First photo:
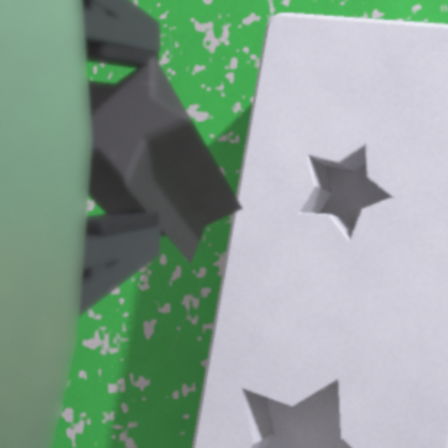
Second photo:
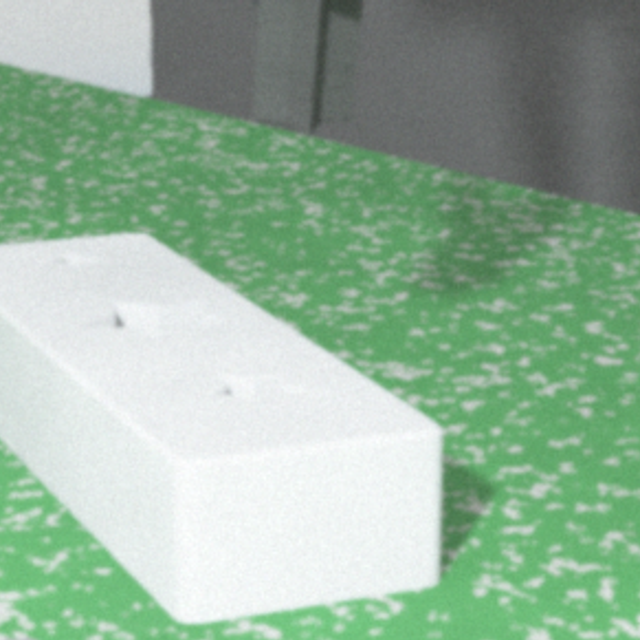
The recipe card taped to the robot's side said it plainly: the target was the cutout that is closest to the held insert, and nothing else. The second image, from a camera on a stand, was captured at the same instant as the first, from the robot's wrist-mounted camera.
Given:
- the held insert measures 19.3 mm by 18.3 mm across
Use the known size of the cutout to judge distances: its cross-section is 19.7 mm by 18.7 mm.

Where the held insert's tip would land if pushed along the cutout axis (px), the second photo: [298, 366]
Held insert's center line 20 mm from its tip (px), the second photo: [306, 16]
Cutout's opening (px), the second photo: [255, 387]
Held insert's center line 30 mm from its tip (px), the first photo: [120, 120]
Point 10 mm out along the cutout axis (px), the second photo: [254, 336]
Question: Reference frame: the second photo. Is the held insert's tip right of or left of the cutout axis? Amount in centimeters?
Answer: Right, 0.84 cm
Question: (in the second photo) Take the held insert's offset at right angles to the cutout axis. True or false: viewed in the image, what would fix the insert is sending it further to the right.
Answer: False
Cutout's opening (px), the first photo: [342, 189]
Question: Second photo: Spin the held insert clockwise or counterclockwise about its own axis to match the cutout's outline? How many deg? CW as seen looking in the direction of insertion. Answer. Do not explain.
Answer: Clockwise, 7°
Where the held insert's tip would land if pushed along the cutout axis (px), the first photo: [273, 228]
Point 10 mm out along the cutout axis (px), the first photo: [330, 184]
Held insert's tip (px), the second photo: [298, 114]
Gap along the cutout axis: 4.93 cm
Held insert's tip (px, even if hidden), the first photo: [183, 206]
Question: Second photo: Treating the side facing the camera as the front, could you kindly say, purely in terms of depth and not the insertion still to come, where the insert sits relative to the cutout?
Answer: Behind it
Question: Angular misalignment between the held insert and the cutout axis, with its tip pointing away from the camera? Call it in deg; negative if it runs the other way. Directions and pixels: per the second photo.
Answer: 17
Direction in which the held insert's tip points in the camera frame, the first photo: [0.25, 0.45, 0.86]
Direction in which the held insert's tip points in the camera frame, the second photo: [-0.09, 0.79, 0.60]
